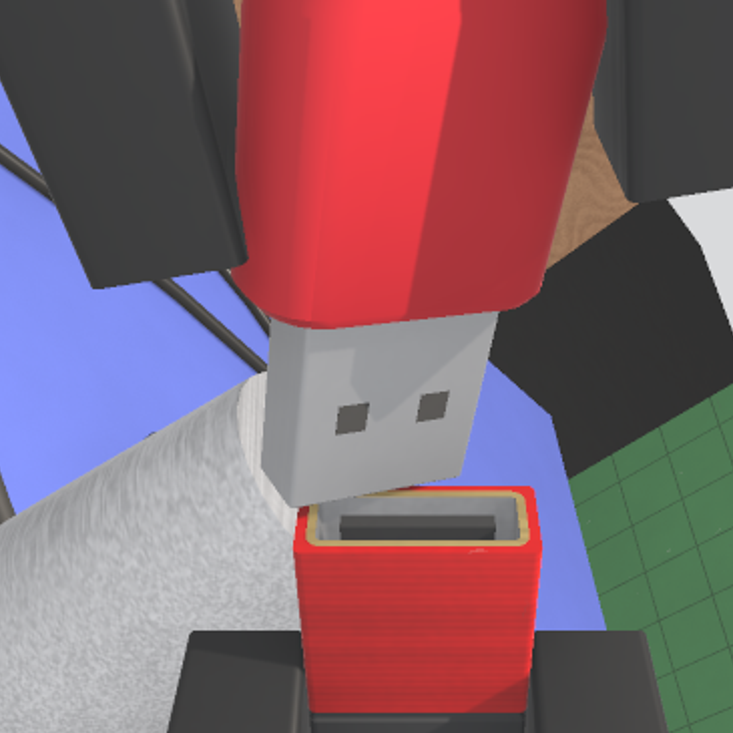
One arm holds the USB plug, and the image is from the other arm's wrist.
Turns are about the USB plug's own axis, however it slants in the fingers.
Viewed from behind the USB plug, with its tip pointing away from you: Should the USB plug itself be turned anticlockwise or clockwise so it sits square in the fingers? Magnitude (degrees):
Clockwise, 29°

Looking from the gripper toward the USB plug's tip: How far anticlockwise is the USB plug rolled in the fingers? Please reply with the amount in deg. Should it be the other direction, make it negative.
29

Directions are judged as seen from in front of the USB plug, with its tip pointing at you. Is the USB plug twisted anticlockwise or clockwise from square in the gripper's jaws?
Clockwise
